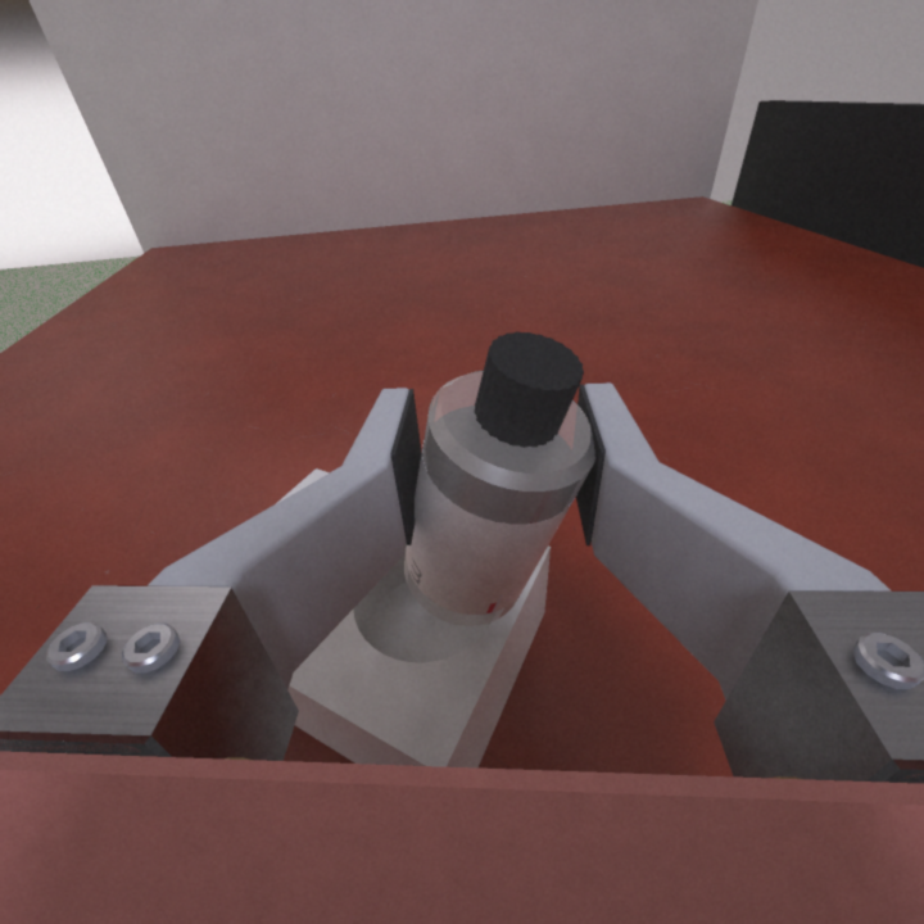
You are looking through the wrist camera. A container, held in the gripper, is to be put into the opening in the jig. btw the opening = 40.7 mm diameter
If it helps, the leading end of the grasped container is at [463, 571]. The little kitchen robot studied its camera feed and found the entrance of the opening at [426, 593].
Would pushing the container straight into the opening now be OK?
No. Tilt the container's rear end 11.9° to the left and 9.9° further from the camera, pivoting on its leading end. Shift the container 10.5 mm to the left and 4.4 mm further from the camera. Then guide it straight in.
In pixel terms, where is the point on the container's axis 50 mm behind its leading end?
[511, 432]
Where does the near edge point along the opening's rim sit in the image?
[432, 661]
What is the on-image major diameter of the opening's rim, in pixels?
147 px
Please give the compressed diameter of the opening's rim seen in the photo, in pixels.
121 px
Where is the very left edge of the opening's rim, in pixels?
[353, 603]
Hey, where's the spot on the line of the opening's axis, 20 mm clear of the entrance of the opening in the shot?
[418, 545]
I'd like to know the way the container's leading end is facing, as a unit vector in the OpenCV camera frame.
[-0.17, 0.67, 0.72]
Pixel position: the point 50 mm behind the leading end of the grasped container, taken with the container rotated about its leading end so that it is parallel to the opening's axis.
[448, 406]
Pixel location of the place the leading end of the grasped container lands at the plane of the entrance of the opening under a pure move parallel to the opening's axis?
[465, 600]
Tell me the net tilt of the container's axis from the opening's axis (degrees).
15.4°
